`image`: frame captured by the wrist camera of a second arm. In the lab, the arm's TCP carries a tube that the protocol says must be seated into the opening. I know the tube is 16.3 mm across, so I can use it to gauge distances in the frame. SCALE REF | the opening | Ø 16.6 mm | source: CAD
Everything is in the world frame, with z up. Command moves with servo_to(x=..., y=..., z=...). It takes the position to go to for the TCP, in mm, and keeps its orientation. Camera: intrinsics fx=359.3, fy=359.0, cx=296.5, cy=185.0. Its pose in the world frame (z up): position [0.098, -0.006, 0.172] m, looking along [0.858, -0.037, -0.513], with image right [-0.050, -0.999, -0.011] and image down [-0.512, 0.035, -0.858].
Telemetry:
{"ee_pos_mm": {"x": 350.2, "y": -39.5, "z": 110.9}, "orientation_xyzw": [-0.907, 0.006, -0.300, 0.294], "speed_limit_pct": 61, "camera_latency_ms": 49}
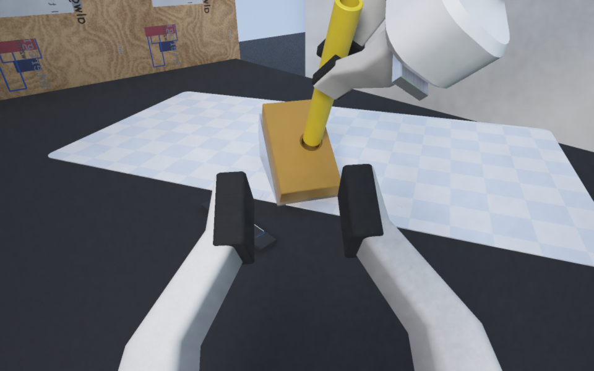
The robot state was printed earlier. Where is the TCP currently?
{"x": 350.2, "y": -39.5, "z": 110.9}
